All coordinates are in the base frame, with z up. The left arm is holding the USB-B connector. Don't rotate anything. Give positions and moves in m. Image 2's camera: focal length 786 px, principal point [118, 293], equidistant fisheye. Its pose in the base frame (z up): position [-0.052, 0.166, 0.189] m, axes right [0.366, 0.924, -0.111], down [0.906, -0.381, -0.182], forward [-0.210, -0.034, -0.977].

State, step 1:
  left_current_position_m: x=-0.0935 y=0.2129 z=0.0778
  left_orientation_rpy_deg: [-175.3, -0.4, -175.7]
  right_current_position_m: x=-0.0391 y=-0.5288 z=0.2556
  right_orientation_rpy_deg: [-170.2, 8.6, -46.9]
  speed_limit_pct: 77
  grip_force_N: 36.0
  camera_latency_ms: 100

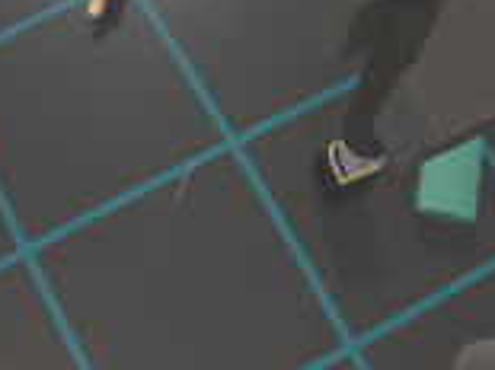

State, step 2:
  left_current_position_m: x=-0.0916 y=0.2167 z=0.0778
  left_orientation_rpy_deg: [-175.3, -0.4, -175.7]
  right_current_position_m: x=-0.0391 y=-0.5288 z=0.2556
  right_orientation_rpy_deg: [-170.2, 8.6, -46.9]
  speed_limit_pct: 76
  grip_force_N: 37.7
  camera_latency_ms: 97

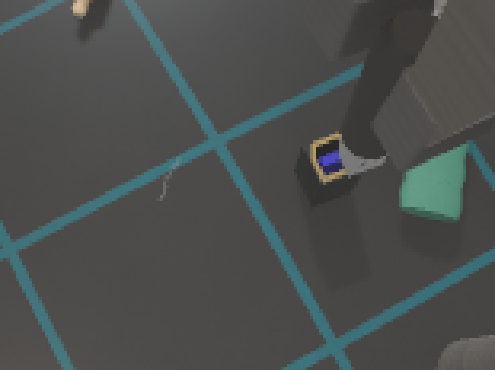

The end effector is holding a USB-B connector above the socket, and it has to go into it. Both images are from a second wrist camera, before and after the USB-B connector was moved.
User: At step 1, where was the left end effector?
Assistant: x=-0.0935 y=0.2129 z=0.0778
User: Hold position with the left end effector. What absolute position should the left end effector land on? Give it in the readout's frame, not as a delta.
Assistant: x=-0.0916 y=0.2167 z=0.0778
